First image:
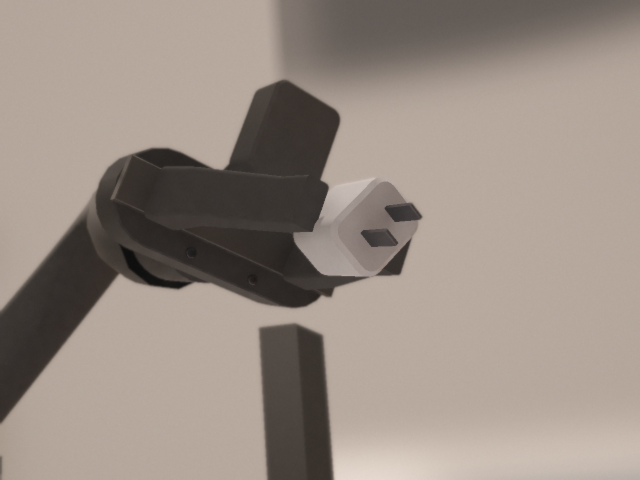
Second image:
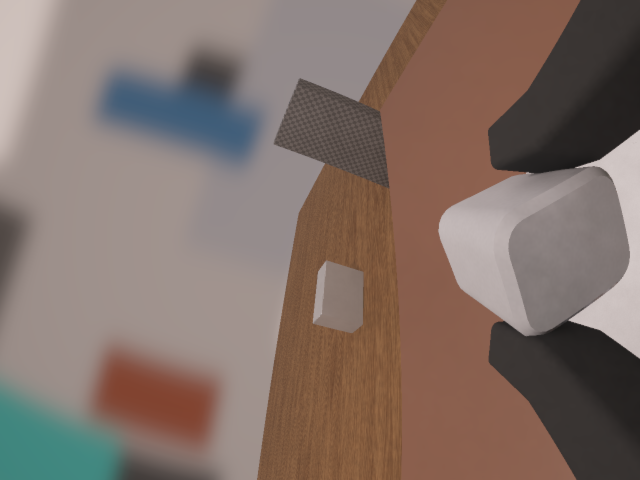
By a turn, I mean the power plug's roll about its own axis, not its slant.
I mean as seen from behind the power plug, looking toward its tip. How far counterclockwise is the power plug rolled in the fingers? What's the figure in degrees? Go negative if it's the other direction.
+25
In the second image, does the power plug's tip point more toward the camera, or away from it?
away
